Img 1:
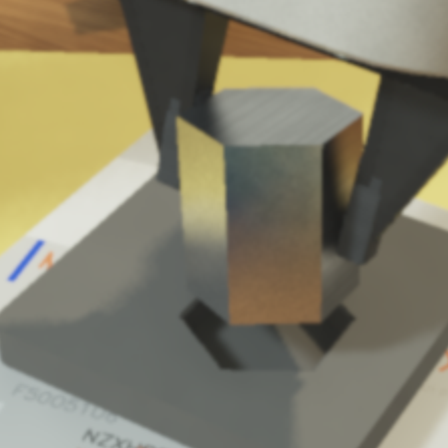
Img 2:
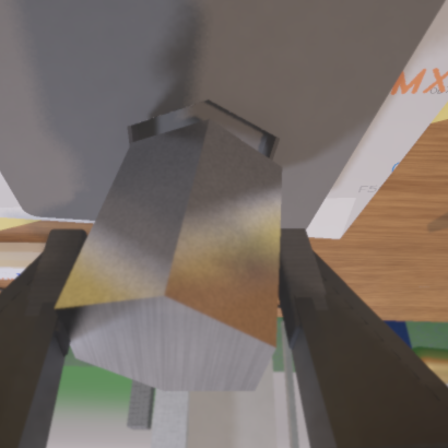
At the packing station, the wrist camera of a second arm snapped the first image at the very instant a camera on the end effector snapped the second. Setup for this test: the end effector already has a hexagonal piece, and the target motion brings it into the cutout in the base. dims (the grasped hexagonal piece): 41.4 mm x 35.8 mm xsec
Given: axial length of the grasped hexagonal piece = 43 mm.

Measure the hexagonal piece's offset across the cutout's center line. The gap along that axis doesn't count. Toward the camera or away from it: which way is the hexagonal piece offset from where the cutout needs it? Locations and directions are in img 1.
Away

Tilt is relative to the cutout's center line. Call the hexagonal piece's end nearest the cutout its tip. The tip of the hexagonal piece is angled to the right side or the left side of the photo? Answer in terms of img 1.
It is angled to the right side.

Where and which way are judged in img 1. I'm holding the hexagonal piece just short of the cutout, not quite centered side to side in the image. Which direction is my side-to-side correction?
Leftward.

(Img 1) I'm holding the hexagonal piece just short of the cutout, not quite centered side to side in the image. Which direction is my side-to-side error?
Rightward.

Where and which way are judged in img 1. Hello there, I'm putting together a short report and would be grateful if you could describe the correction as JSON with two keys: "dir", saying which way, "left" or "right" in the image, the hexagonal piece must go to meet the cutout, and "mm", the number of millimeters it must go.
{"dir": "left", "mm": 1.2}

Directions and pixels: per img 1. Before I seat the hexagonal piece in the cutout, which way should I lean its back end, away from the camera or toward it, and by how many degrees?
Toward the camera, by 12.3 degrees.

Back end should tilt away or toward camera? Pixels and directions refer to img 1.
toward

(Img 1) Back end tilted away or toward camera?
away
